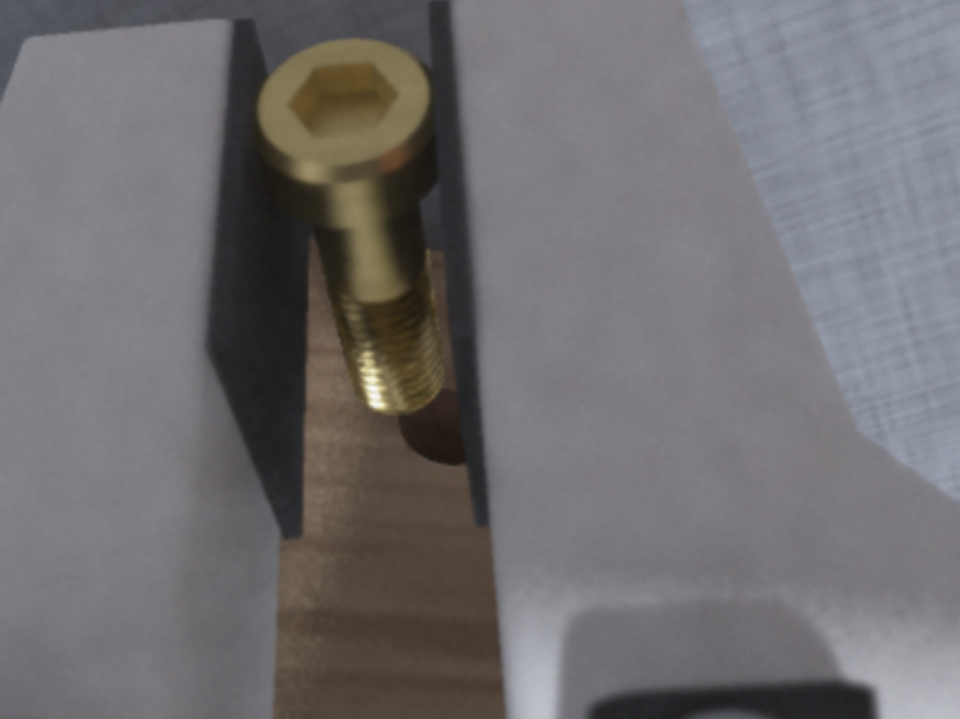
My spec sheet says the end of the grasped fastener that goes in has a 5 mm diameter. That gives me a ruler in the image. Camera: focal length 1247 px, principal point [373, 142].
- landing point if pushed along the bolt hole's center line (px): [362, 509]
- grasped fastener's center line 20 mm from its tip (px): [346, 117]
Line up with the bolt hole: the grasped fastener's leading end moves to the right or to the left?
right
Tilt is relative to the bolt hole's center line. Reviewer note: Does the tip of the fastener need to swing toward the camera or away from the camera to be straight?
The tip needs to swing 14.3° toward the camera.
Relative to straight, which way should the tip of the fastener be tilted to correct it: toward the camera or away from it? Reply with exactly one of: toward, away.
toward
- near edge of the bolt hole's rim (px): [438, 452]
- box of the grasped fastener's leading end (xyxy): [352, 335, 443, 416]
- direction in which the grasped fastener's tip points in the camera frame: [0.12, 0.65, 0.75]
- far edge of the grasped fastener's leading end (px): [407, 335]
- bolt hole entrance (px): [448, 415]
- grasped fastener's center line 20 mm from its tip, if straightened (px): [479, 62]
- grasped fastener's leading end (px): [397, 375]
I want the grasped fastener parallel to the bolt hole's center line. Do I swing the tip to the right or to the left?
left
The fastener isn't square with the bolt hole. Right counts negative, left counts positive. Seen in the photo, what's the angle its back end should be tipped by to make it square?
-12.7°
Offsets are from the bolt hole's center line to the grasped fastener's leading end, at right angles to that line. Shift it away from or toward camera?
Away
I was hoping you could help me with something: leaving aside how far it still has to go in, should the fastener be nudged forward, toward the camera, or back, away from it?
back
